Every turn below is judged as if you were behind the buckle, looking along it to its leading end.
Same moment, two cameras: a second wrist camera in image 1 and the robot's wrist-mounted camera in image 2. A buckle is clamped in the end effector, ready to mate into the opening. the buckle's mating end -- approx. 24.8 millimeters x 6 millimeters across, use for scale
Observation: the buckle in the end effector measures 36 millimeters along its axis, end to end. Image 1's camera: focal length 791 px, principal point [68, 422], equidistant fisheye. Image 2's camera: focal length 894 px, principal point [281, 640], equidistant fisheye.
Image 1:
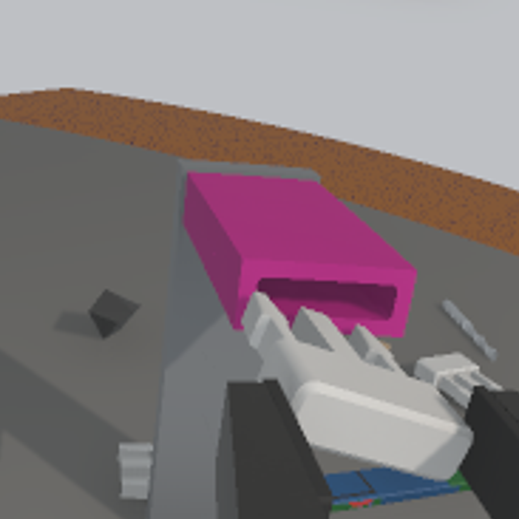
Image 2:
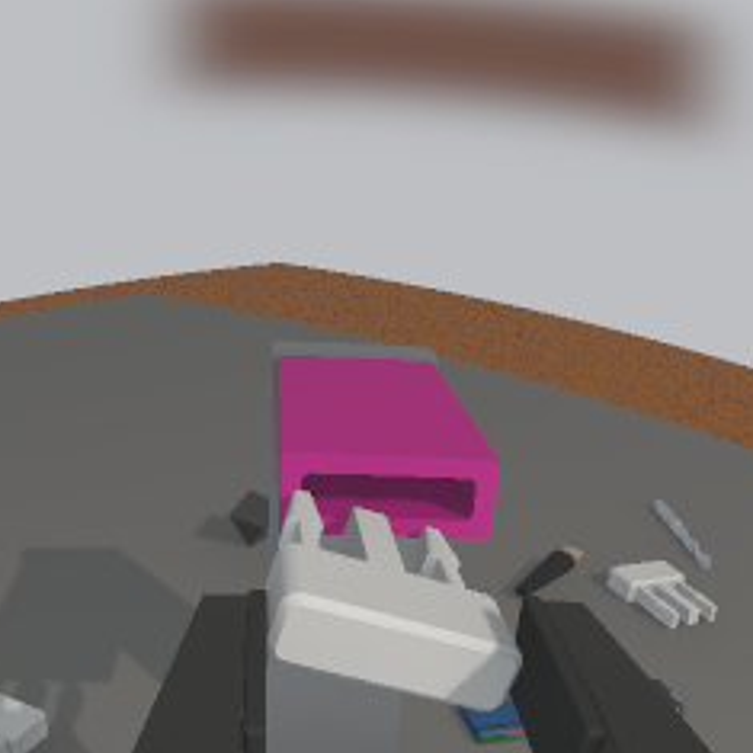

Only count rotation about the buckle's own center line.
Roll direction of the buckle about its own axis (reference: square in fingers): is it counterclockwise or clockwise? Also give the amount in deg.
15° clockwise
